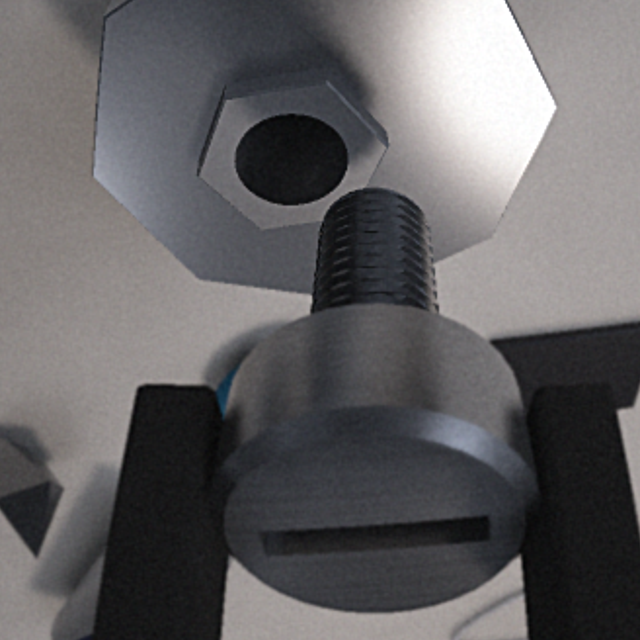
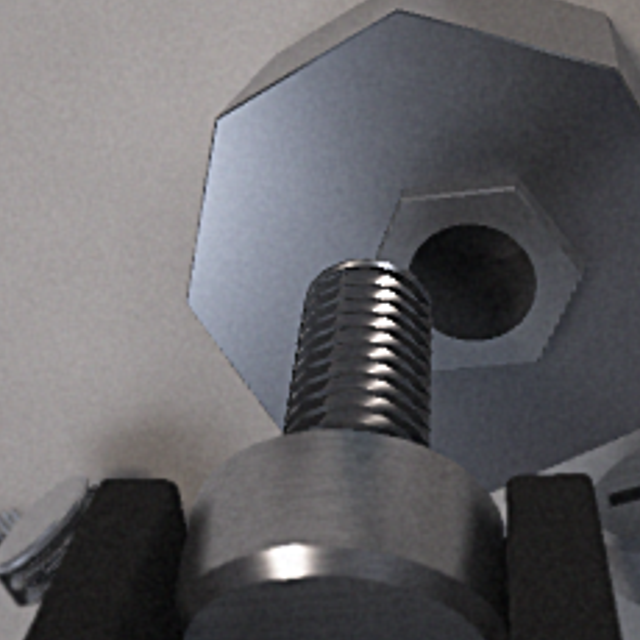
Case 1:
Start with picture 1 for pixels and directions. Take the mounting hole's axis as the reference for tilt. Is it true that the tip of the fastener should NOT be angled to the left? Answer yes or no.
no

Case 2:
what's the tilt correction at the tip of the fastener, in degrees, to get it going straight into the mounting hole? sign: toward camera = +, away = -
+11°

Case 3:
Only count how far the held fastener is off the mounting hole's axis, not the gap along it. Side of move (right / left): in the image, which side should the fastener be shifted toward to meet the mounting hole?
Left

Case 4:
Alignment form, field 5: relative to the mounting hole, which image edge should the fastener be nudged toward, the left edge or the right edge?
Left edge

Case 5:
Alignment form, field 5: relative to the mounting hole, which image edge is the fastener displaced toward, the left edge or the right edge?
Right edge

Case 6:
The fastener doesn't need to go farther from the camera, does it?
No, it doesn't.

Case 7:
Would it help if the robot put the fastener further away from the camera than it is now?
No
